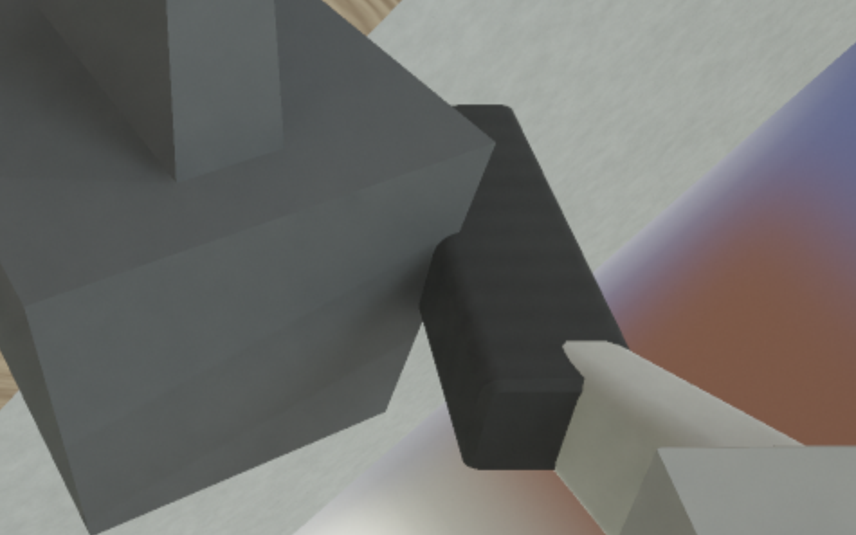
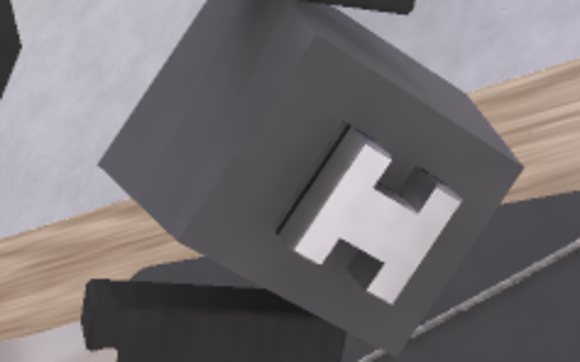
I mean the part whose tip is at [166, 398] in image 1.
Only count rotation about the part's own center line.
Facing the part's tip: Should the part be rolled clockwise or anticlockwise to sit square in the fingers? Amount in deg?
Anticlockwise, 25°
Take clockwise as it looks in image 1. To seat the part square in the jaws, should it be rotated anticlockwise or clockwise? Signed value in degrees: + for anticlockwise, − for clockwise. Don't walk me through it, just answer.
-25
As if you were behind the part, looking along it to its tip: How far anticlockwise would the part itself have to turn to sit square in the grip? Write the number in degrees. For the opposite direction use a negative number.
-25
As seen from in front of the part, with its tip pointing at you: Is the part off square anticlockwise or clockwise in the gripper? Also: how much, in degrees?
Clockwise, 25°
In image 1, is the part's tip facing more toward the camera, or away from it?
Away
